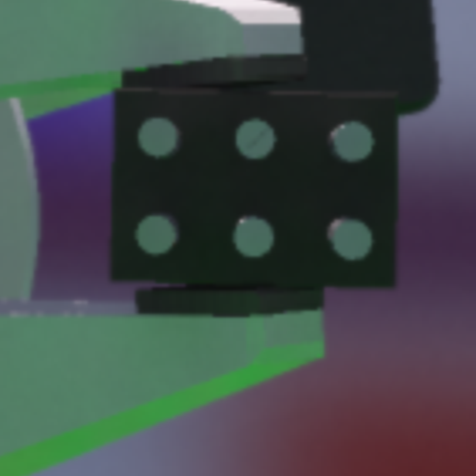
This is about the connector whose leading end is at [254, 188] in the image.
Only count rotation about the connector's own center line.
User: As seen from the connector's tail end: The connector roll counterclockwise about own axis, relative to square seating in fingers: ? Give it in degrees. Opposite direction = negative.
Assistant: +5.0
